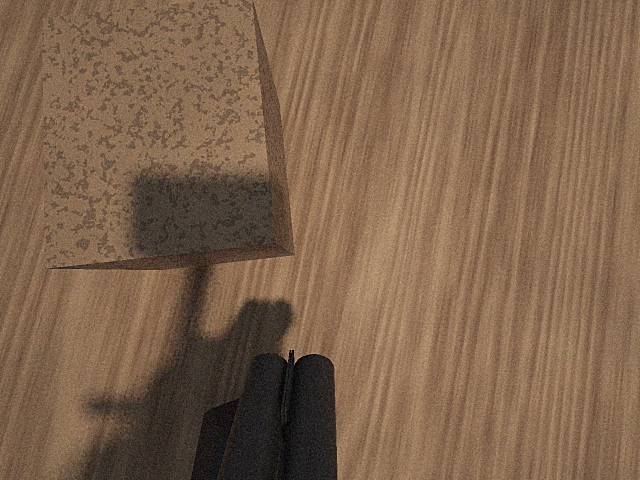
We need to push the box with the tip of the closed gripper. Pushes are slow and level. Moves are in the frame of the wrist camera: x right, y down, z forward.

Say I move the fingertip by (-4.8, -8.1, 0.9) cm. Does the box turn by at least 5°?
No
